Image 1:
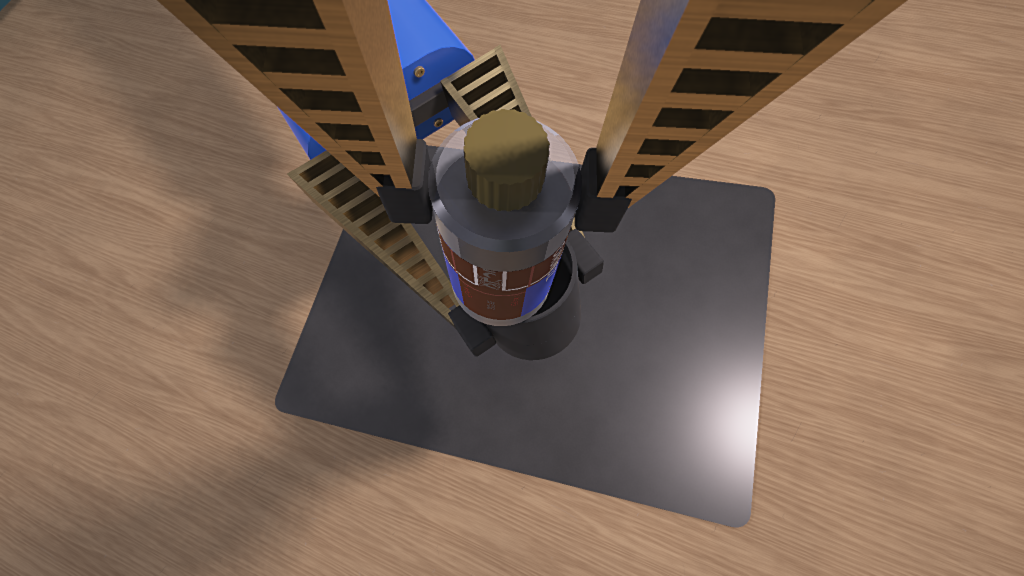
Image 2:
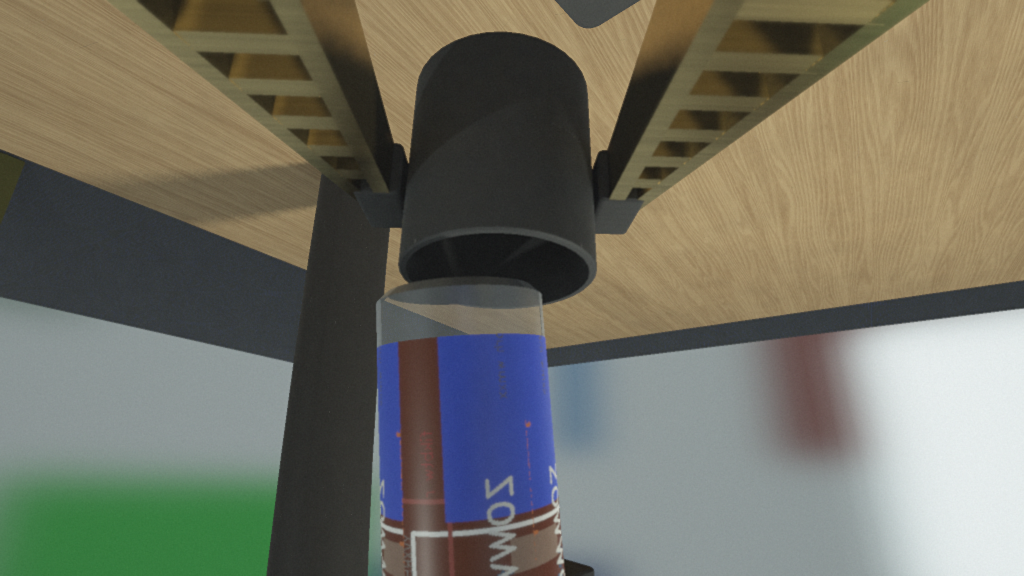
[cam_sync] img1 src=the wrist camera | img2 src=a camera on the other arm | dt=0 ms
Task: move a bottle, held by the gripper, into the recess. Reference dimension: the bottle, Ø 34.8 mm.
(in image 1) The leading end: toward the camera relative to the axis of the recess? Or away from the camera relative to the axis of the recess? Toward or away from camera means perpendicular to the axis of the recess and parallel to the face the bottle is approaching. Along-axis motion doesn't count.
Toward
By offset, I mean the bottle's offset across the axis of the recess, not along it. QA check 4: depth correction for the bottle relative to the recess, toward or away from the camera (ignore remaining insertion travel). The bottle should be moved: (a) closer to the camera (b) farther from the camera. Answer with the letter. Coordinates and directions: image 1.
b
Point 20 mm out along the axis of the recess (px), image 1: (510, 242)
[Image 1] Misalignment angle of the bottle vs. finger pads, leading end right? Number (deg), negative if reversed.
0
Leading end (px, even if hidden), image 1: (501, 279)
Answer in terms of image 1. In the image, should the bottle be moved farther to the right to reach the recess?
Yes
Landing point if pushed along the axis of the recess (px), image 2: (460, 277)
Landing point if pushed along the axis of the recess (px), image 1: (502, 283)
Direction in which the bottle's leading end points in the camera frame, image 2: [-0.07, -0.98, 0.19]
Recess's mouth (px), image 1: (518, 268)
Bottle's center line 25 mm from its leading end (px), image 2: (466, 411)
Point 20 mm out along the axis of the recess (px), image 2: (495, 367)
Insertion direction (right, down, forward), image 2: [0.01, -0.93, 0.38]
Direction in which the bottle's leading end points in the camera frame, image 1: [-0.03, 0.30, 0.95]
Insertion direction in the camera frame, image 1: [0.15, 0.40, 0.90]
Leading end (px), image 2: (459, 292)
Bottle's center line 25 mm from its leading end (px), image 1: (502, 254)
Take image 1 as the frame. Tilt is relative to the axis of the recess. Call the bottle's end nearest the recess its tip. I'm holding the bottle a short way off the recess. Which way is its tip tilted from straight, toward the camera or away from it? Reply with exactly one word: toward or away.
away
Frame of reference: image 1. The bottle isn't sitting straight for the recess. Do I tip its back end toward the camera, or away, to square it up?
Away
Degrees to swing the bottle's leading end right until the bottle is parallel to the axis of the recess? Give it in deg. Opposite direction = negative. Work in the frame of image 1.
8
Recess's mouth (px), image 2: (497, 276)
